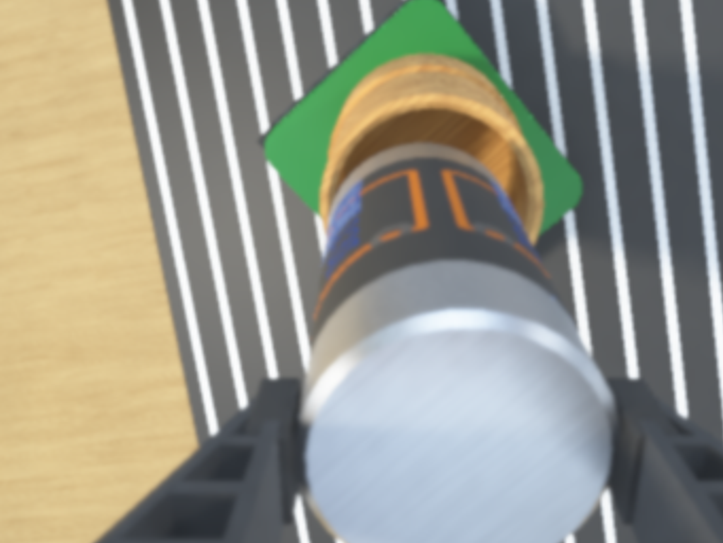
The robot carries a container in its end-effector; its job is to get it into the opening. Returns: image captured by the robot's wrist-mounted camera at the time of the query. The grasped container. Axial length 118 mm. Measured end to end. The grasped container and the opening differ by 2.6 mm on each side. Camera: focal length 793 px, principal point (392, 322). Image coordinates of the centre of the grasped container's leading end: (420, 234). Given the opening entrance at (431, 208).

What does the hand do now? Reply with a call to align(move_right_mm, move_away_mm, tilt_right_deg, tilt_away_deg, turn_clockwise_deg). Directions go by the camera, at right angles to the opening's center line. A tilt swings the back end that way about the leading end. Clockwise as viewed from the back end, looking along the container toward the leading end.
align(4.2, -4.4, -2, -2, 0)
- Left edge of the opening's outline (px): (334, 218)
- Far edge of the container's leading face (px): (427, 311)
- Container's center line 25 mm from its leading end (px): (425, 264)
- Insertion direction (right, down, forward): [0.01, -0.42, 0.91]
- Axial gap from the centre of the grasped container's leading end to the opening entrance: 11 mm
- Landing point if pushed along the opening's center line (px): (419, 223)
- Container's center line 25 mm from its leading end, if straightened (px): (422, 262)
